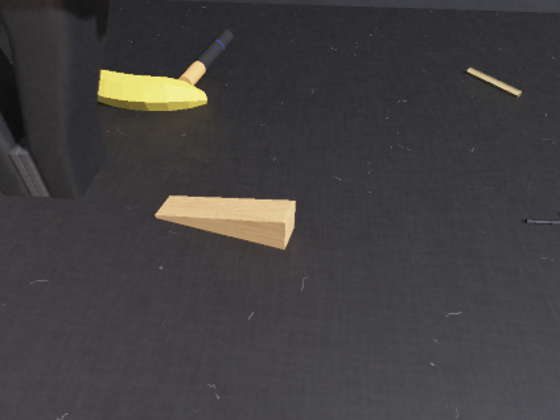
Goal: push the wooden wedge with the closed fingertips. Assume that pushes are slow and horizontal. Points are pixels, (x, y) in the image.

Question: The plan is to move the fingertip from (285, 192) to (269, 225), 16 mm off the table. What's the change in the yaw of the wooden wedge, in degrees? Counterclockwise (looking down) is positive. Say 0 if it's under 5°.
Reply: -31
